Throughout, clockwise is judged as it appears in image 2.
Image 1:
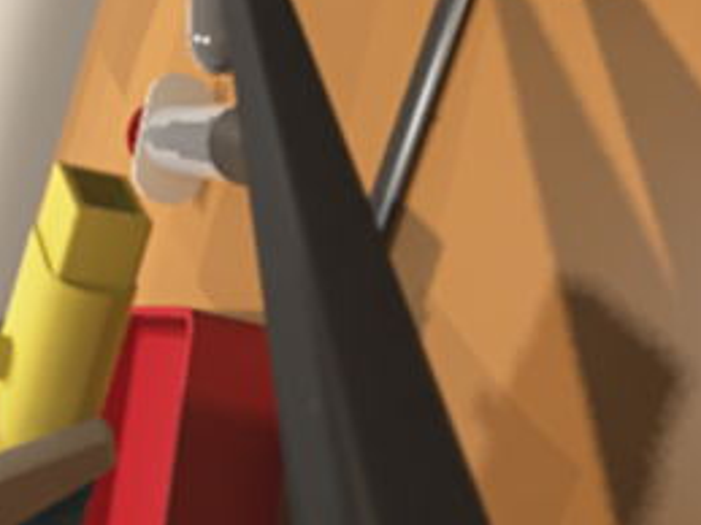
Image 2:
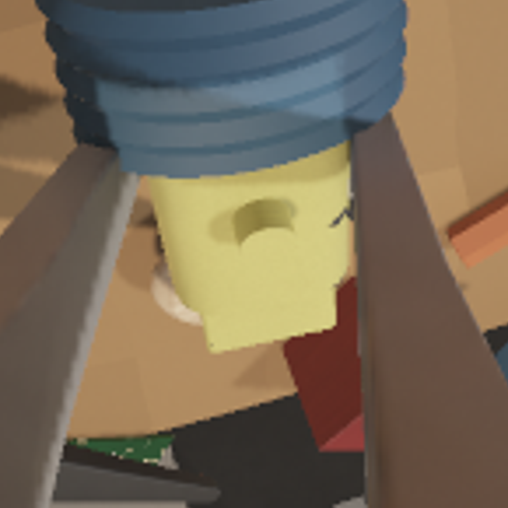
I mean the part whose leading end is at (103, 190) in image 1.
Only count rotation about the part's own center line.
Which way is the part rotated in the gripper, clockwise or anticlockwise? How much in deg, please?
anticlockwise, 13°
